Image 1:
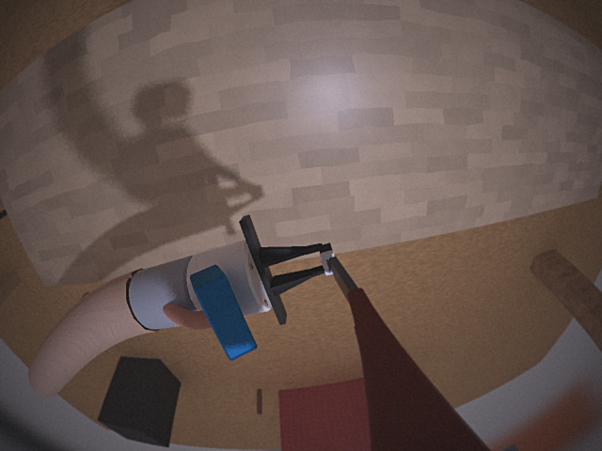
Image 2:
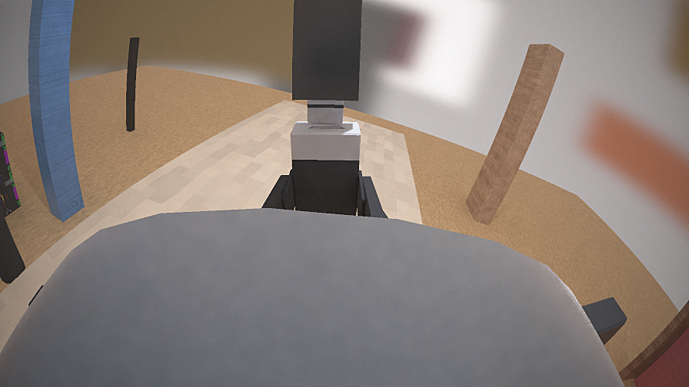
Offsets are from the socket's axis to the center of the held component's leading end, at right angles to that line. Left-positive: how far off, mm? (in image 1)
-2.5 mm

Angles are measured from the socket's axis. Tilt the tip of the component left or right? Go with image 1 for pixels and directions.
Right

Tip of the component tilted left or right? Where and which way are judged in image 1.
Left

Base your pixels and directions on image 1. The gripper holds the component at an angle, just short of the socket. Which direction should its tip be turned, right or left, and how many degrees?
Right, 8 degrees
